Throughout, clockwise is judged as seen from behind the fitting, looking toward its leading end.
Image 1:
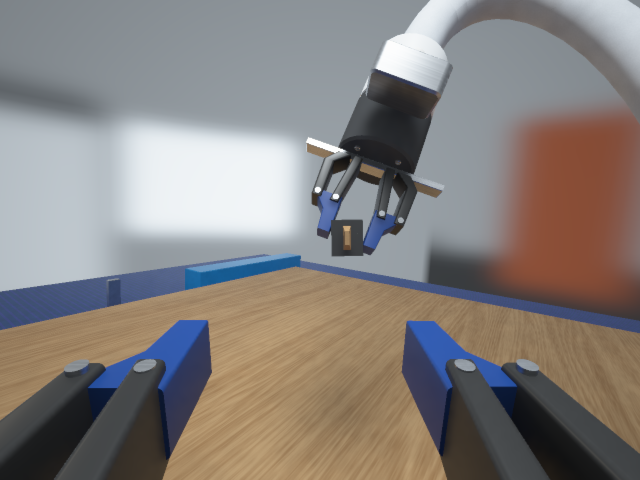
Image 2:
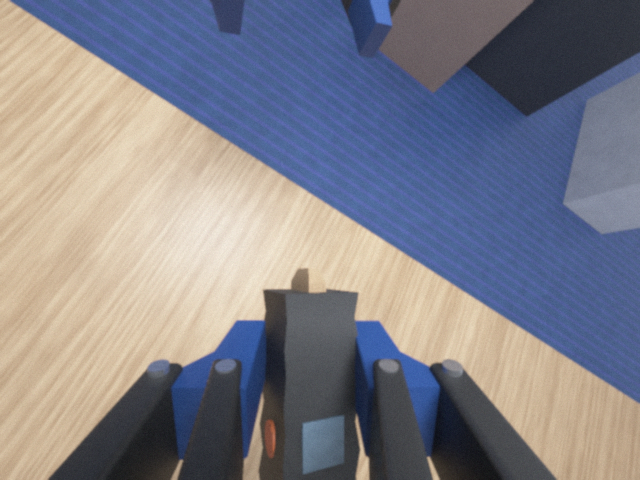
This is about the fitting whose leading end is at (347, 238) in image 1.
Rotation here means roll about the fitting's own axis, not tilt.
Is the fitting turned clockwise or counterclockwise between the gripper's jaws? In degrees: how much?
22° clockwise
